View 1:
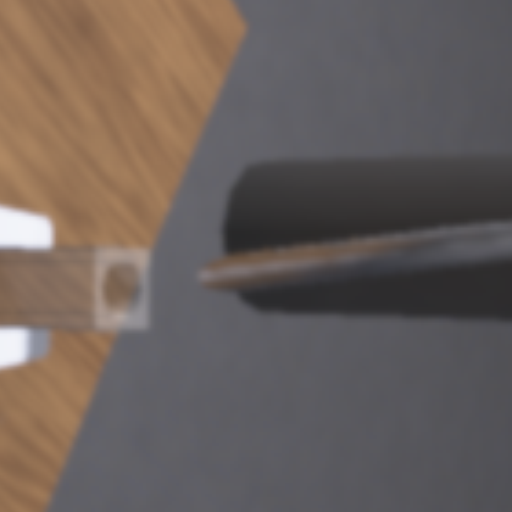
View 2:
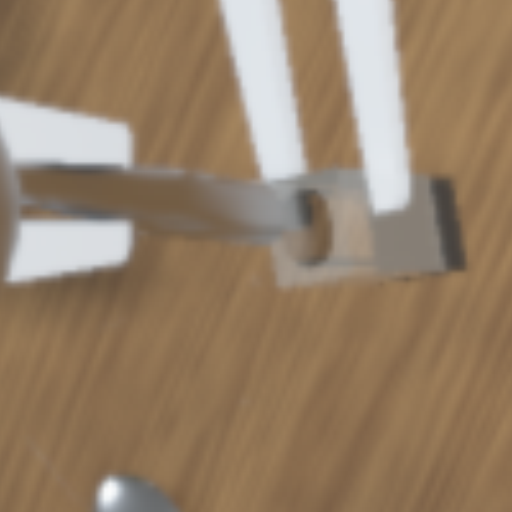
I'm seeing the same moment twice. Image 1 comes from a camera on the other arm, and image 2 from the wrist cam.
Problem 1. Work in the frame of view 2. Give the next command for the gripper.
Tilt the gripped part's rear end 6.4 degrees away from the viewer, pivoting on its leading end. Roll it 3.7 degrees clockwise, as seen from its rear end. Shift the gripped part 1.6 mm toward the bottom of the picture and 1.5 mm away from the viewer. Then slide it straight in.
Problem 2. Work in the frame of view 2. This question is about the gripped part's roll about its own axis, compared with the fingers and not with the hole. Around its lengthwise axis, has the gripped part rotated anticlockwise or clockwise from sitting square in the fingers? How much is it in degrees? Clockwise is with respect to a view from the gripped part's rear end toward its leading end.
15.2 degrees anticlockwise
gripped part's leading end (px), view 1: [207, 276]
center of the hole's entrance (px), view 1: [122, 288]
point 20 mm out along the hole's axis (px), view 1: [250, 290]
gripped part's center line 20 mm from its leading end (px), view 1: [343, 260]
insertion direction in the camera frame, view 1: [-0.94, -0.02, 0.35]
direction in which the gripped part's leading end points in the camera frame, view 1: [-0.93, 0.09, 0.36]
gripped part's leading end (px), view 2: [273, 215]
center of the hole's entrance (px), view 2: [306, 228]
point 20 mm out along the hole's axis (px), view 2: [242, 227]
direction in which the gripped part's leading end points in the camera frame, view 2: [0.18, 0.03, 0.98]
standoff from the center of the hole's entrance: 14.1 mm
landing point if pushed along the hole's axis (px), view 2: [316, 217]
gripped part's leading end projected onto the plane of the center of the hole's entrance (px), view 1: [118, 276]
